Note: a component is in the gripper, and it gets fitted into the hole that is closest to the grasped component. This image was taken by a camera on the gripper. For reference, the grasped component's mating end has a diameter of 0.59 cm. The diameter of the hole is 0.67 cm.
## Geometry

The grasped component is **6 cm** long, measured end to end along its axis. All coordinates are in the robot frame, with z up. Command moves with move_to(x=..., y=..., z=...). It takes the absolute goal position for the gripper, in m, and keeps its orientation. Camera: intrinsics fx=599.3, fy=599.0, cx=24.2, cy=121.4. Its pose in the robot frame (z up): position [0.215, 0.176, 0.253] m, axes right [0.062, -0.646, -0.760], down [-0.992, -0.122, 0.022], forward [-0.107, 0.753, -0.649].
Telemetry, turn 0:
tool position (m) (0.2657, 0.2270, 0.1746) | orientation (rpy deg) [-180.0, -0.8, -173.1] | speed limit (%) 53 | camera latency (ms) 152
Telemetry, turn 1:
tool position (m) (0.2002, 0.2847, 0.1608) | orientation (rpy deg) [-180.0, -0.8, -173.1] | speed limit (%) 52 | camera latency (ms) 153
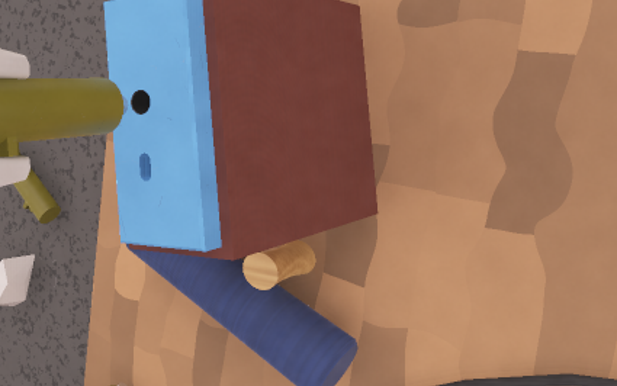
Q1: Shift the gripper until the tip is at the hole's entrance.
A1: move_to(x=0.2008, y=0.2867, z=0.1496)
